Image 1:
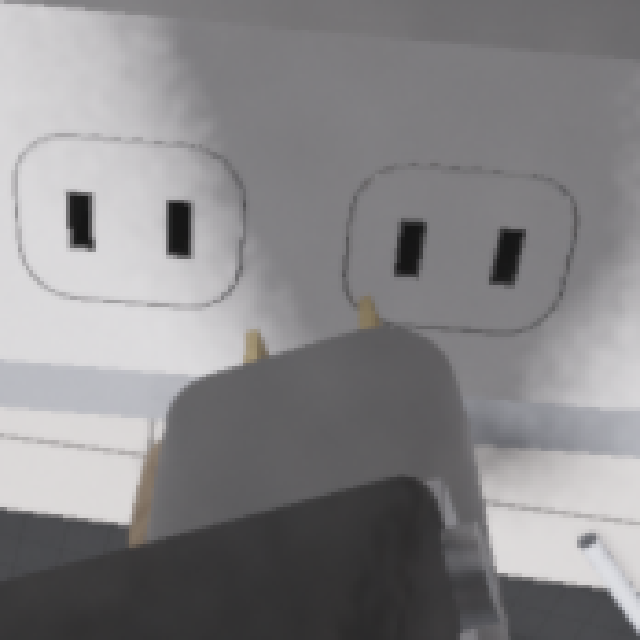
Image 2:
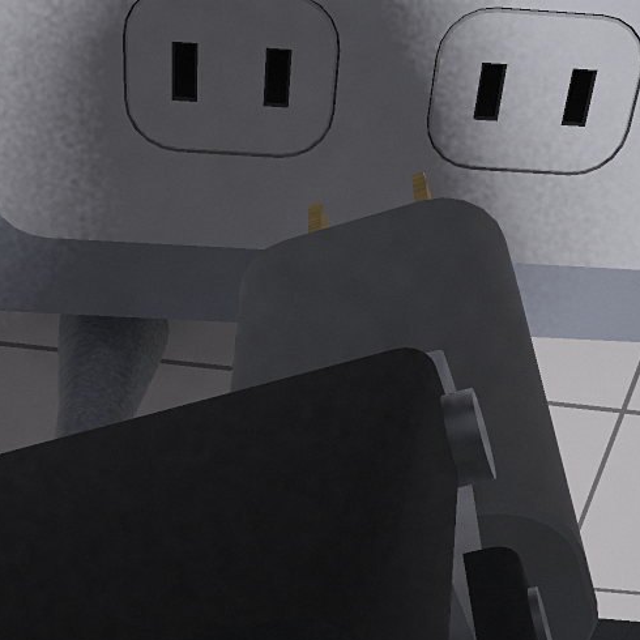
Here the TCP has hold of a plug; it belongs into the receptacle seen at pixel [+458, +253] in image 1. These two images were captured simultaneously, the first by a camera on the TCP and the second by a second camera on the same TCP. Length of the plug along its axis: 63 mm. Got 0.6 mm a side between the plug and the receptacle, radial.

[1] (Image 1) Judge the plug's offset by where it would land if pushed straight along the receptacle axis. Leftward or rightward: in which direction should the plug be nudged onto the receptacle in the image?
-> Rightward
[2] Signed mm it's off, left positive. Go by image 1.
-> 17.1 mm
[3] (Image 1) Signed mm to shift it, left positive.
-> -17.1 mm
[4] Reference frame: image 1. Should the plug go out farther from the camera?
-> Yes
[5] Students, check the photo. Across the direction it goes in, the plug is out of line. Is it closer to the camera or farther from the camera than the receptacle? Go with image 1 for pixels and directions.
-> Closer
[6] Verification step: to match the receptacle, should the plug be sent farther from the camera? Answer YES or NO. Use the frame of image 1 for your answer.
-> YES
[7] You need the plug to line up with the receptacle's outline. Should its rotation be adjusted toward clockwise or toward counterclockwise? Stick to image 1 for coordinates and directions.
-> It should be adjusted toward clockwise.
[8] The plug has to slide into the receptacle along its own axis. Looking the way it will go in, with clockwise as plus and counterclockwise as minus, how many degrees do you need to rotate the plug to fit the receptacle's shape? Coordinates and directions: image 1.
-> +23°
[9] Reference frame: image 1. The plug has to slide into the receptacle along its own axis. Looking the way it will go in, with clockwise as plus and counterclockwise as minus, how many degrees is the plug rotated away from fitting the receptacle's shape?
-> -23°
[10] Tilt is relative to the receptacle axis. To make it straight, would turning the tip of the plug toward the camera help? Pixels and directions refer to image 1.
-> Yes
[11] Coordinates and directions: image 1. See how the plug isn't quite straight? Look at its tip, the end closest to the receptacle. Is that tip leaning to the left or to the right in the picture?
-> Left
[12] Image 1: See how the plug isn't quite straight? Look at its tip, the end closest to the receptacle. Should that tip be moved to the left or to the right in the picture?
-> Right
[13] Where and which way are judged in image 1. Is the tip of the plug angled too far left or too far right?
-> Too far left
